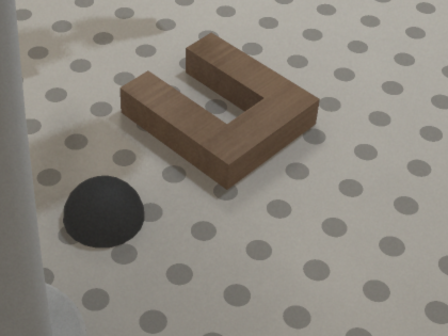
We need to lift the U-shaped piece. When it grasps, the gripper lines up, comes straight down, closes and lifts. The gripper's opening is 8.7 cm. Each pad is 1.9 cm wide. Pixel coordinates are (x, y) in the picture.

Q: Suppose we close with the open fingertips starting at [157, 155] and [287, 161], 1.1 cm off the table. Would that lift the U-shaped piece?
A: No
